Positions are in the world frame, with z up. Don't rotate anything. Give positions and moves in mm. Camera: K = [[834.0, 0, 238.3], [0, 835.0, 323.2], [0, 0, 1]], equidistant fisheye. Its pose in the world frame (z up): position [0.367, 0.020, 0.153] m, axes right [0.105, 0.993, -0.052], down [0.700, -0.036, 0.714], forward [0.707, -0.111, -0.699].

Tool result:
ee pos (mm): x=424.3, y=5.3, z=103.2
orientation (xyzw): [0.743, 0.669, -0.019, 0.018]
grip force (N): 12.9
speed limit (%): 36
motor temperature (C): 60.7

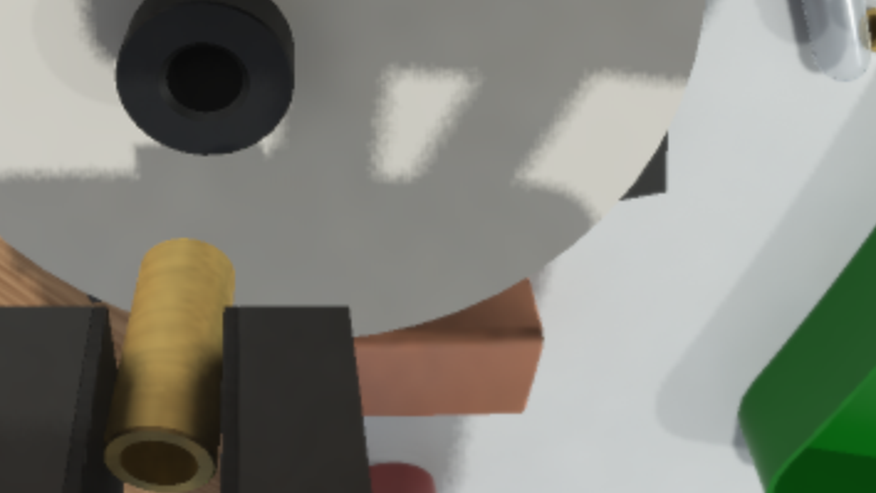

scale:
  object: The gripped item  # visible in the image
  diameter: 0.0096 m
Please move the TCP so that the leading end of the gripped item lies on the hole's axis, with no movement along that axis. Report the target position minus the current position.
x=0.6, y=-1.9, z=0.0
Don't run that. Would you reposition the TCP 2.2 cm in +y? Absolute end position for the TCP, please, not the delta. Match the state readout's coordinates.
x=424.3, y=27.3, z=103.2
